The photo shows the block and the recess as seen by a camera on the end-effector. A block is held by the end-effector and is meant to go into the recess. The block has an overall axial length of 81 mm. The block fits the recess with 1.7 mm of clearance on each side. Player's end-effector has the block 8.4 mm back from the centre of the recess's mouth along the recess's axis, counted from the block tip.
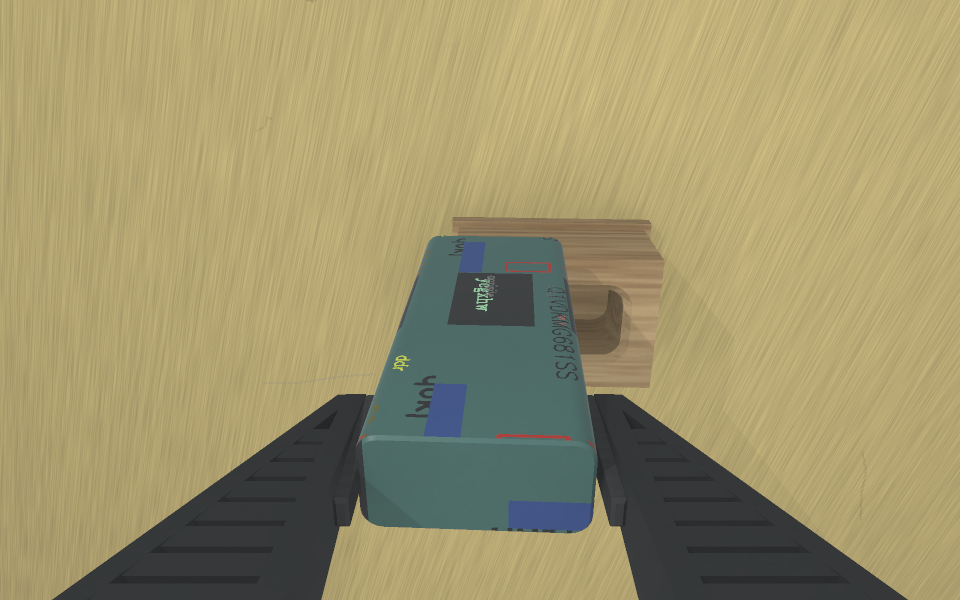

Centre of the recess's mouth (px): (555, 324)
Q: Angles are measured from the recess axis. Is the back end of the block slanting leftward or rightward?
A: It slants leftward.
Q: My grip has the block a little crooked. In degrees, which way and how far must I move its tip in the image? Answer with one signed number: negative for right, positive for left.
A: 2°
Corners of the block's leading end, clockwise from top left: (429, 236), (561, 238), (558, 295), (431, 293)
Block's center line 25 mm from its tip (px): (490, 310)
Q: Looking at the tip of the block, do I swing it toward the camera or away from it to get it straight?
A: Away
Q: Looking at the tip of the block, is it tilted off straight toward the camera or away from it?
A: Toward
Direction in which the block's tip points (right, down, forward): [0.05, -0.42, 0.91]
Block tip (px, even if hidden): (494, 266)
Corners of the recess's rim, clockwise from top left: (488, 290), (626, 292), (619, 358), (487, 355)
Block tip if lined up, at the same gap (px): (557, 338)
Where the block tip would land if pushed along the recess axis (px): (494, 255)
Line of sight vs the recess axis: 25°
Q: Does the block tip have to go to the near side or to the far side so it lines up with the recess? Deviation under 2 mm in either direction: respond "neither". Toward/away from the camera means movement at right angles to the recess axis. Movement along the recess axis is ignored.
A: Far side
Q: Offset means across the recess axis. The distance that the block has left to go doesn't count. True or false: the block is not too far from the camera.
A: True
